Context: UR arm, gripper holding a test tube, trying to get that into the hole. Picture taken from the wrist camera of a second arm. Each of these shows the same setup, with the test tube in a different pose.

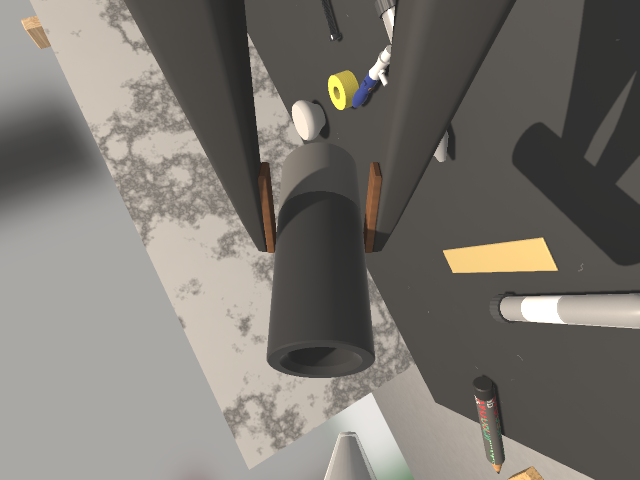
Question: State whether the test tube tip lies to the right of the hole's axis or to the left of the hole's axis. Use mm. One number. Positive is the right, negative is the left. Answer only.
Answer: +6

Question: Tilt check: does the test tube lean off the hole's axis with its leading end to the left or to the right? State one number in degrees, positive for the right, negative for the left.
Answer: 0
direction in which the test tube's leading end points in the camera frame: [-0.01, -0.80, 0.60]

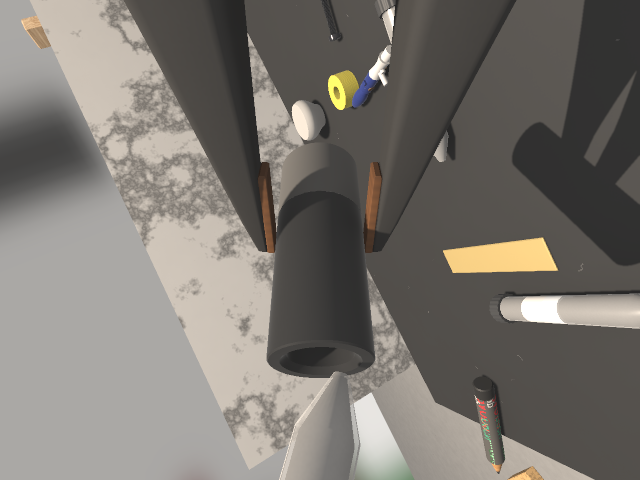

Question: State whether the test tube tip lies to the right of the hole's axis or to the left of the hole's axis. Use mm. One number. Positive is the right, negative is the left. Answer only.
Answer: +5

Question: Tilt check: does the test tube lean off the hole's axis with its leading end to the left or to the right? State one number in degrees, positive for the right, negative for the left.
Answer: +16
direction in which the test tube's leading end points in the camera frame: [0.27, -0.78, 0.56]

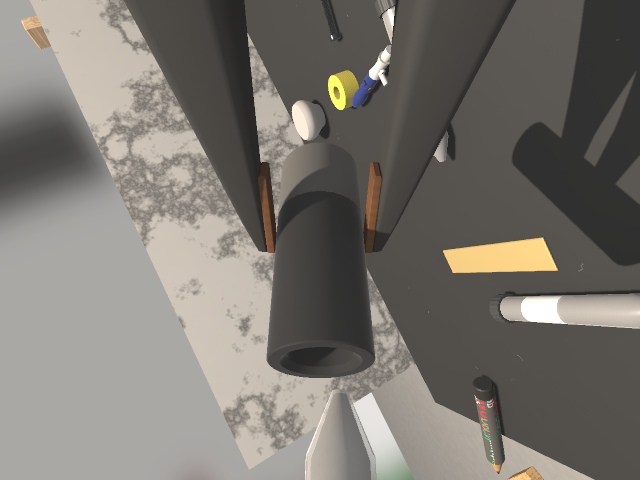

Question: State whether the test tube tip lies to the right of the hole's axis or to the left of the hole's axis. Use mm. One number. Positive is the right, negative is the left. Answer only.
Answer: +4

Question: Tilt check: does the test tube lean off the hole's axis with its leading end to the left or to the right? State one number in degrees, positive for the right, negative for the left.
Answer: +2
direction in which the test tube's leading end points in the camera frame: [0.03, -0.79, 0.61]

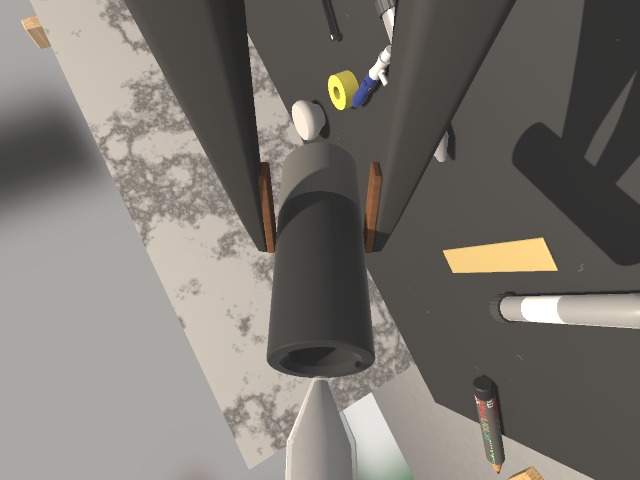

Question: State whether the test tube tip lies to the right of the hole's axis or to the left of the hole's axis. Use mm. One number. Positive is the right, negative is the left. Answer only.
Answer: 0

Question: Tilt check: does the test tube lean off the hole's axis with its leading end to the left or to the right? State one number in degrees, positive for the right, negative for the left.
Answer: 0
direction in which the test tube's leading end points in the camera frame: [-0.01, -0.80, 0.60]

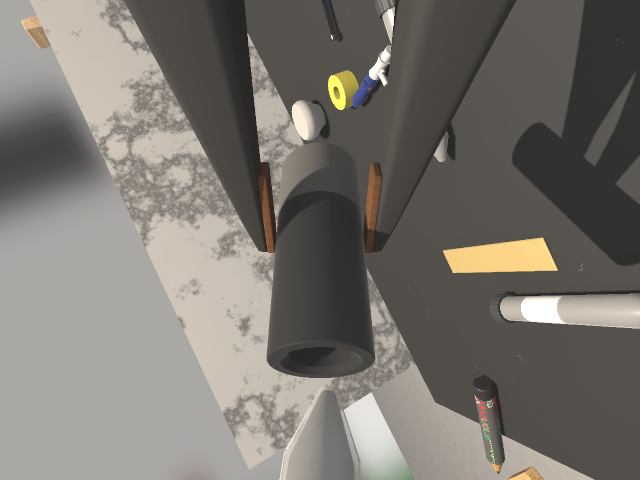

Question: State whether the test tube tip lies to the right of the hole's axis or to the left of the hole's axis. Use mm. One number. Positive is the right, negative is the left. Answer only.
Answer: +2

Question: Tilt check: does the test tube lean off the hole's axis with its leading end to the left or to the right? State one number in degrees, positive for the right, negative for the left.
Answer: +7
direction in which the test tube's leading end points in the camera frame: [0.11, -0.71, 0.69]

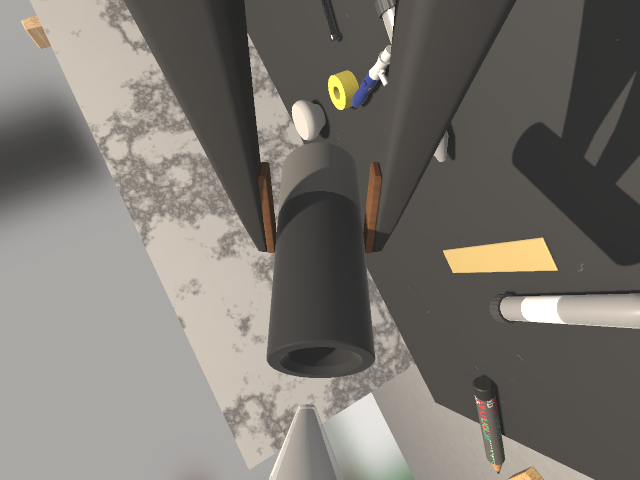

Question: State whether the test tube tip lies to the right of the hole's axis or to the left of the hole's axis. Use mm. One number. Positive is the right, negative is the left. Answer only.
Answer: -3

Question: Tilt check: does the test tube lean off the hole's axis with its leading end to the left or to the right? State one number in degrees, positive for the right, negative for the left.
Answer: 0
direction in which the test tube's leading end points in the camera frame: [-0.01, -0.81, 0.58]

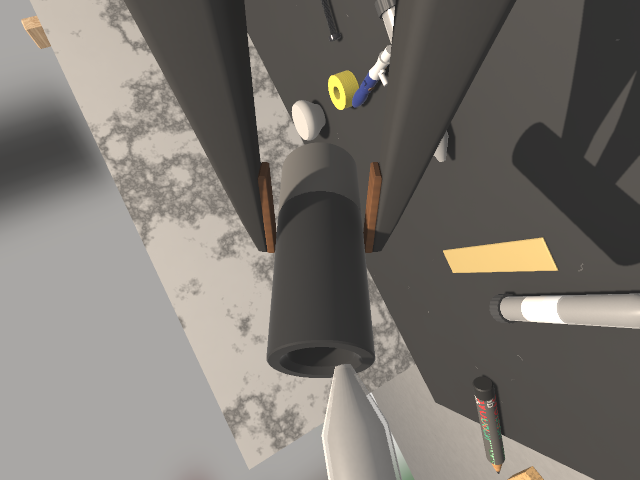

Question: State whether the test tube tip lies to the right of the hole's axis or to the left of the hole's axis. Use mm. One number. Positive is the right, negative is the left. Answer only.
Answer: +5

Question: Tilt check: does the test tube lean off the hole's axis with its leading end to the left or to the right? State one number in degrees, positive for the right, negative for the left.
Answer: -9
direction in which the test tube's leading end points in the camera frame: [-0.17, -0.87, 0.47]

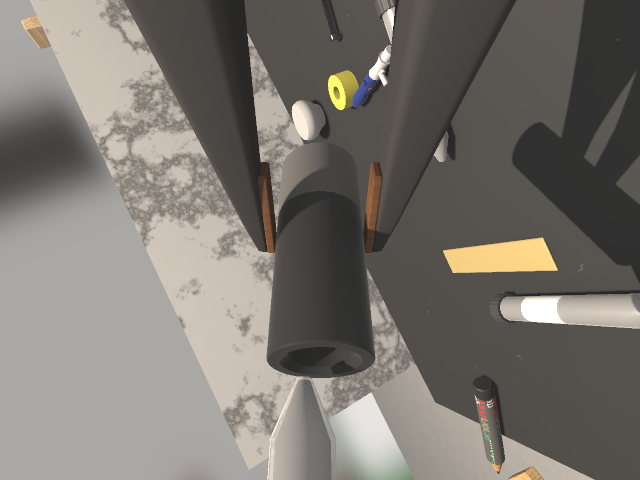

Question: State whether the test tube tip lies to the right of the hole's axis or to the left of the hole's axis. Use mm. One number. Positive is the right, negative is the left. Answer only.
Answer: -4

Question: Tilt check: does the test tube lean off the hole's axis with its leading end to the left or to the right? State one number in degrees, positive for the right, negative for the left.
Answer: 0
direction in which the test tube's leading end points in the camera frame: [-0.01, -0.80, 0.60]
